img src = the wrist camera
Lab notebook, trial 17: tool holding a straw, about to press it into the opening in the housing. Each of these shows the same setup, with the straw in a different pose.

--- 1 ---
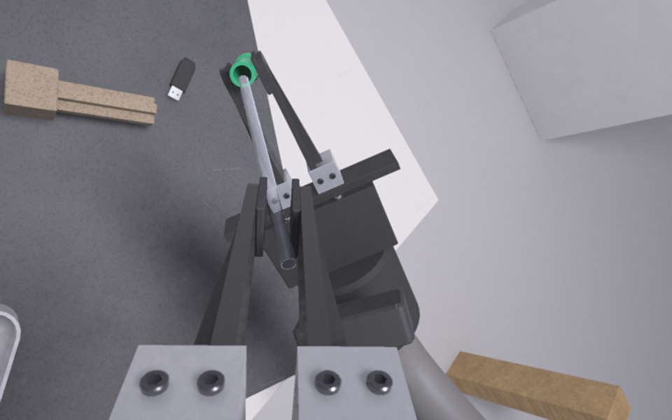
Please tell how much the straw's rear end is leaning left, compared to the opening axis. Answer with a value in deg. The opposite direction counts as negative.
-10
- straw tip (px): x=243, y=80

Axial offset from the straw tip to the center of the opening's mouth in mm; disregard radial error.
Unclear from nearly end-on: about 19 to 44 mm. A side view would help.

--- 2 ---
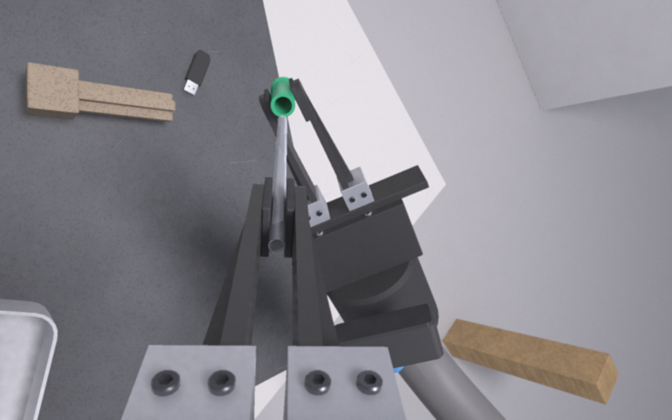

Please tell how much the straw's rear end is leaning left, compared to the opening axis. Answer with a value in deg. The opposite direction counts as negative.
0
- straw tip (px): x=282, y=120
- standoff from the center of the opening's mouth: 25.8 mm

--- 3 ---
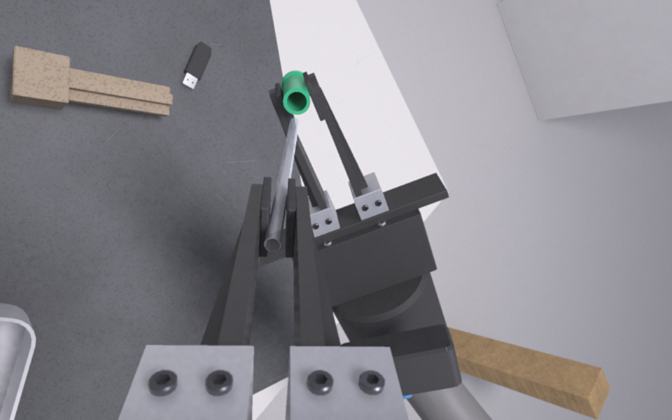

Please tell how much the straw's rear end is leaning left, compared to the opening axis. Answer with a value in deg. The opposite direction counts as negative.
4
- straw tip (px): x=294, y=121

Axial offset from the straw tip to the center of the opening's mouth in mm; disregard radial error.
Unclear from nearly end-on: about 0 to 11 mm. A side view would help.

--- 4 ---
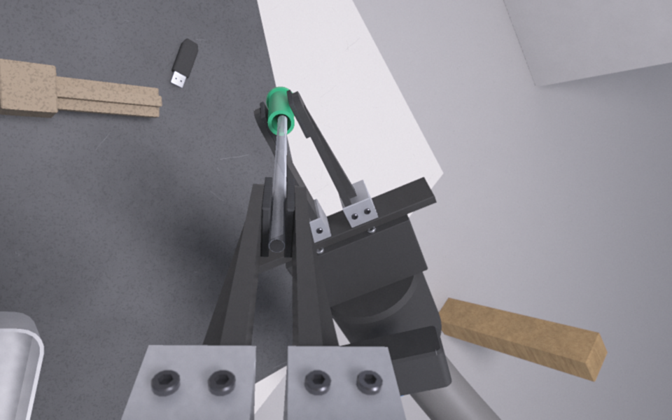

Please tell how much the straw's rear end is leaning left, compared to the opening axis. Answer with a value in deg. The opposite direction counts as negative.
1
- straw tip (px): x=282, y=120
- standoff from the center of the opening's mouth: 0.3 mm

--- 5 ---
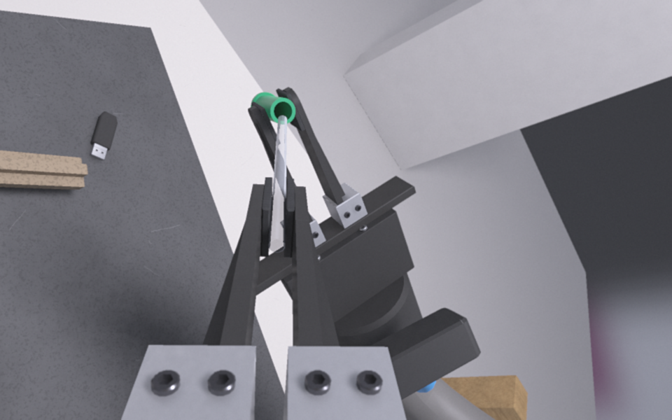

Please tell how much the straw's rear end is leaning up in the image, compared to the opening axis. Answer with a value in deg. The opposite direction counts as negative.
-16
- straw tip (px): x=282, y=120
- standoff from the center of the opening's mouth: 7.3 mm

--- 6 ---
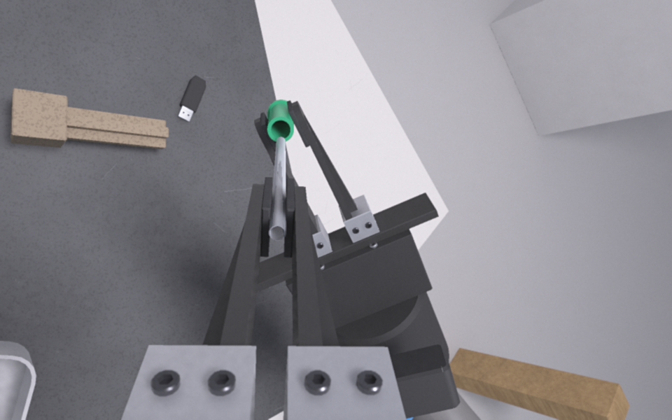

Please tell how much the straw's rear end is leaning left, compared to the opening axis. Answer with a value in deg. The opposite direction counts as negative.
0
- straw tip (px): x=280, y=141

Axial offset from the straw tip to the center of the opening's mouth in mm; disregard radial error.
Unclear from nearly end-on: about 0 to 11 mm. A side view would help.

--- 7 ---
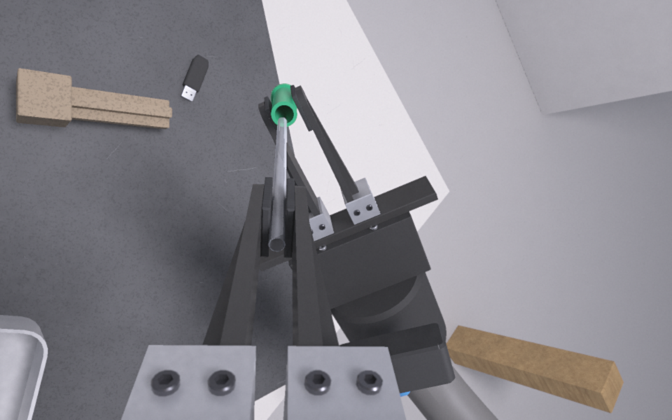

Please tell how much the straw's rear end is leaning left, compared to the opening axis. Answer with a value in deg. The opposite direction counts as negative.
0
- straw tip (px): x=282, y=121
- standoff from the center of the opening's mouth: 8.9 mm

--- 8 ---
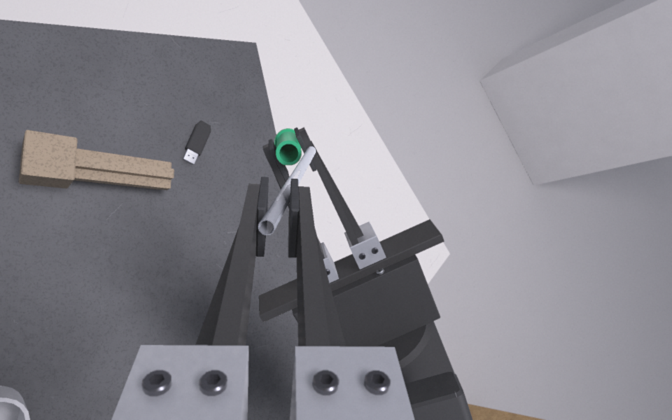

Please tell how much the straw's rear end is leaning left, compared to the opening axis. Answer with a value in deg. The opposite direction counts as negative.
9
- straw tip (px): x=311, y=150

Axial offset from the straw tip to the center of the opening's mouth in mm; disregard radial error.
Unclear from nearly end-on: about 0 to 14 mm. A side view would help.
